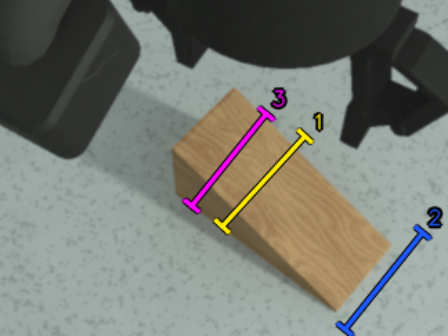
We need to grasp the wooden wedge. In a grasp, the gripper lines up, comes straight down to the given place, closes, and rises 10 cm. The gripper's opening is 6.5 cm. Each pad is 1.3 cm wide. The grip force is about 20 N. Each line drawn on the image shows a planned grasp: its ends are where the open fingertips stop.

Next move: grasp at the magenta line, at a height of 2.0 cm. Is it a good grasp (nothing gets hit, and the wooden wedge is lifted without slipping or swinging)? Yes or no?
Yes
